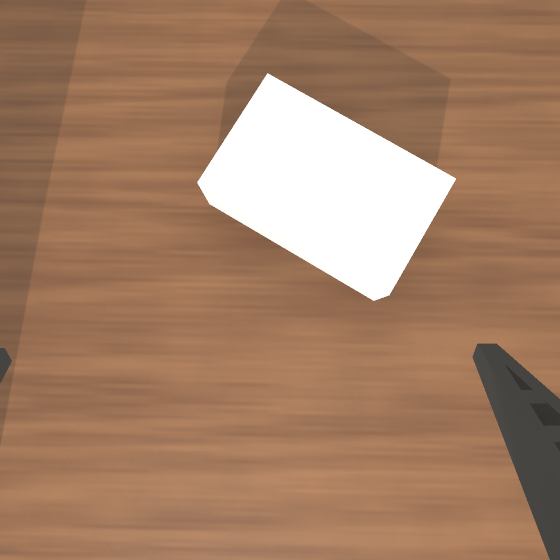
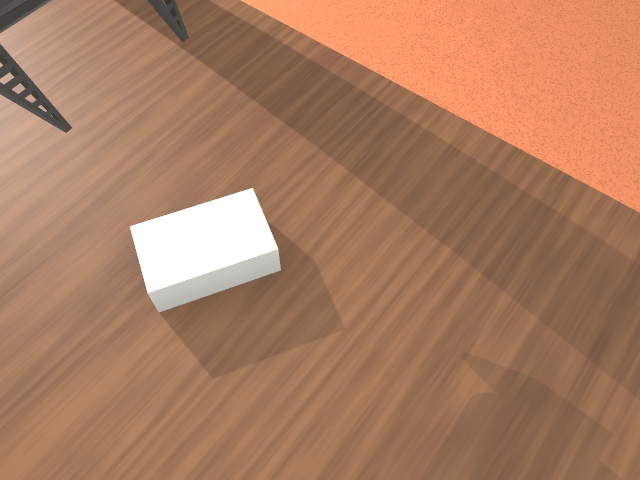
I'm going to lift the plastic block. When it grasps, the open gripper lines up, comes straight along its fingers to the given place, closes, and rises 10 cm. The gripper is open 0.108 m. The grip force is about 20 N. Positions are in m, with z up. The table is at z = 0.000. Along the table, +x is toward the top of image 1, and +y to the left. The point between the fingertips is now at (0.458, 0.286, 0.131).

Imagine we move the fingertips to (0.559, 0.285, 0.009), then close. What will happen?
A finger hits the plastic block on the way in.

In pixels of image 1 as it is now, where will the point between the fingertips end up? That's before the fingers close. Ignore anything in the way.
(268, 152)

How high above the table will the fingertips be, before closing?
0.009 m
